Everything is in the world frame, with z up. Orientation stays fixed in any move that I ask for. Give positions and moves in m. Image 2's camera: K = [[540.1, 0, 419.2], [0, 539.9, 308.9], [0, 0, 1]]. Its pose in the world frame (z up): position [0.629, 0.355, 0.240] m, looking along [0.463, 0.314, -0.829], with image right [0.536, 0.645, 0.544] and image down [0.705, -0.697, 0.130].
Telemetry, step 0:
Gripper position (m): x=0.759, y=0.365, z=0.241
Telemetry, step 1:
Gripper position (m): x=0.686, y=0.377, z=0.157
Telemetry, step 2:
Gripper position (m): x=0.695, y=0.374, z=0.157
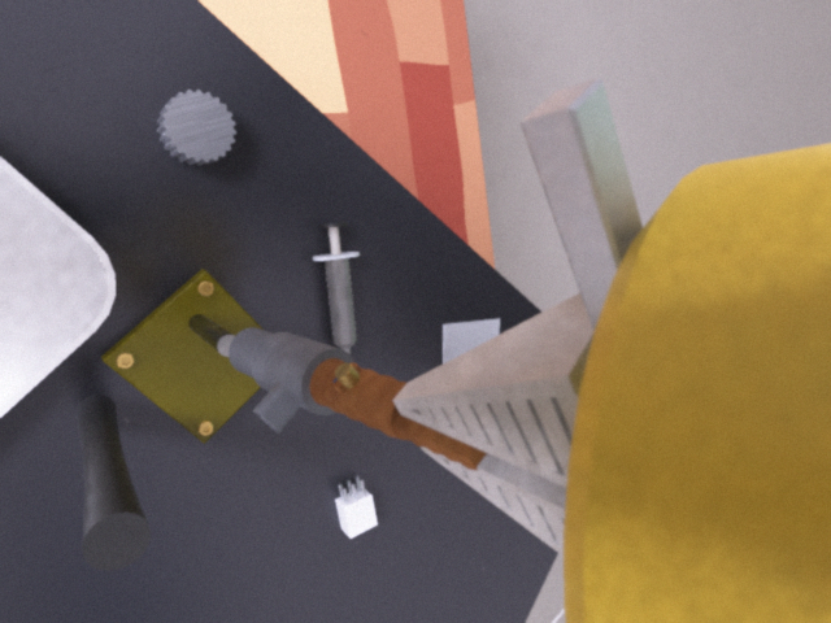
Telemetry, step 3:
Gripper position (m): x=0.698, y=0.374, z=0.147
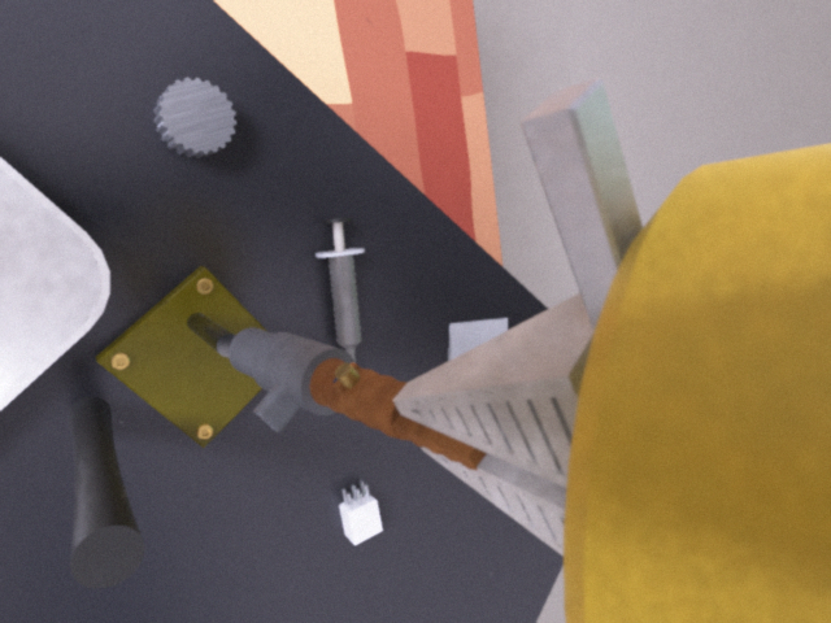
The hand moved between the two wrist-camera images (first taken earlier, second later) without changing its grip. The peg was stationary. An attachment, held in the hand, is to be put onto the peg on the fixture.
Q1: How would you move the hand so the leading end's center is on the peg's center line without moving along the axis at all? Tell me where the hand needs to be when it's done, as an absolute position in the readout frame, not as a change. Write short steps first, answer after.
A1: Now at x=0.698, y=0.374, z=0.147
Move by x=0.000, y=-0.003, z=0.000
x: 0.698 + 0.000 = 0.698
y: 0.374 - 0.003 = 0.371
z: 0.147 + 0.000 = 0.147
Final answer: x=0.698, y=0.371, z=0.147

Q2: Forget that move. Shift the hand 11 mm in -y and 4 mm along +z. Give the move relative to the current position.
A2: x=0.000, y=-0.011, z=0.004

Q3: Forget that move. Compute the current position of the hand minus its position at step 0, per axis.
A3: x=-0.061, y=0.009, z=-0.094
